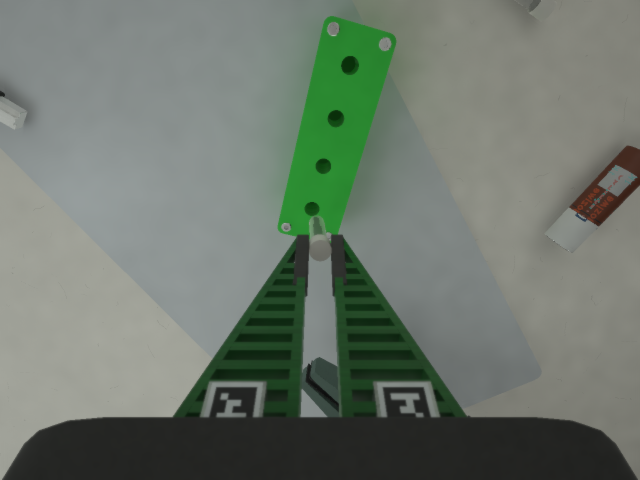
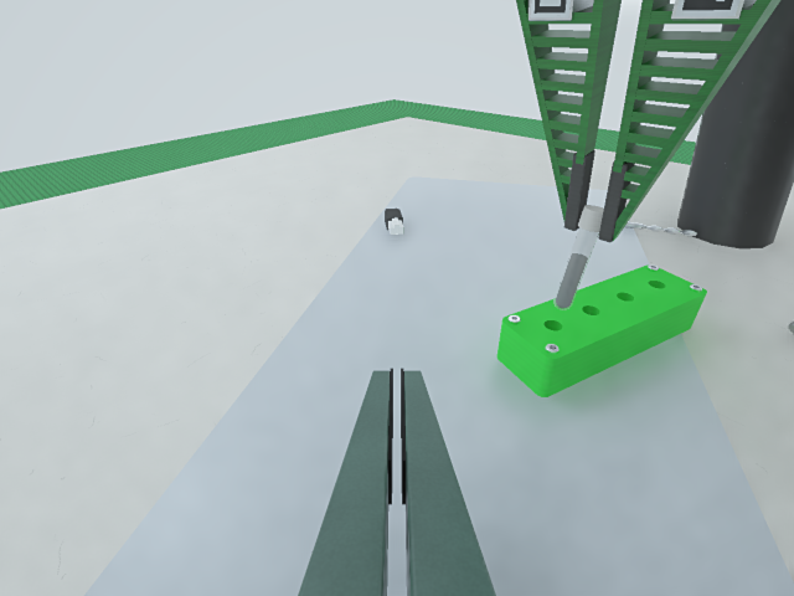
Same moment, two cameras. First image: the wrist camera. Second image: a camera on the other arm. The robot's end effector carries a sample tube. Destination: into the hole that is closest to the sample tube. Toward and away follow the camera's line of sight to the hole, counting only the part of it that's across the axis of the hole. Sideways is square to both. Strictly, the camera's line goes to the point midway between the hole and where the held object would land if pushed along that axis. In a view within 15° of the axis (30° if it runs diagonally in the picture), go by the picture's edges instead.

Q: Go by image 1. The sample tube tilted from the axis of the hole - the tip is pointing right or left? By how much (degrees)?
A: 2 deg left
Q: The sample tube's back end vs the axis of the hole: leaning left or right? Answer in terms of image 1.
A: right
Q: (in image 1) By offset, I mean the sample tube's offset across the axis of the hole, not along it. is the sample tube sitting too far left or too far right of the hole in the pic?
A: too far right
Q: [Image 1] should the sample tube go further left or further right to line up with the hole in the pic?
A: further left
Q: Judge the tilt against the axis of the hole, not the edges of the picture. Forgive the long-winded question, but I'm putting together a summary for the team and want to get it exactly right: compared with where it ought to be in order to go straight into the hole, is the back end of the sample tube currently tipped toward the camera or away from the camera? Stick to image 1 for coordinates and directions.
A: Toward
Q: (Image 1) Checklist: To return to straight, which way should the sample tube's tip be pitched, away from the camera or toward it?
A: The tip should be pitched 8° toward the camera.
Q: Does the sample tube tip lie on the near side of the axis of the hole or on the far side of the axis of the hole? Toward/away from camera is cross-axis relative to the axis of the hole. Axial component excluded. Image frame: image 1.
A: far side
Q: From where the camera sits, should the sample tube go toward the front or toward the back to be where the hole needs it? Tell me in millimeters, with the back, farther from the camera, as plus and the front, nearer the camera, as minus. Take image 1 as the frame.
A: -2.2 mm
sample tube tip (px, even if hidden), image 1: (316, 220)
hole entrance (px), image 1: (312, 209)
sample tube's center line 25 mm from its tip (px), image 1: (318, 233)
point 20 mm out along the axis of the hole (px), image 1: (311, 222)
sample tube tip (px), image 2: (560, 308)
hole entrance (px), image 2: (553, 325)
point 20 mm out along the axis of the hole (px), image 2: (560, 292)
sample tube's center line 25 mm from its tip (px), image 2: (577, 262)
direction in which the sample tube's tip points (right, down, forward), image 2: [-0.12, 0.86, 0.49]
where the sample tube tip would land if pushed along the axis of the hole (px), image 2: (555, 329)
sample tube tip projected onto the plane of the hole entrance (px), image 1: (316, 212)
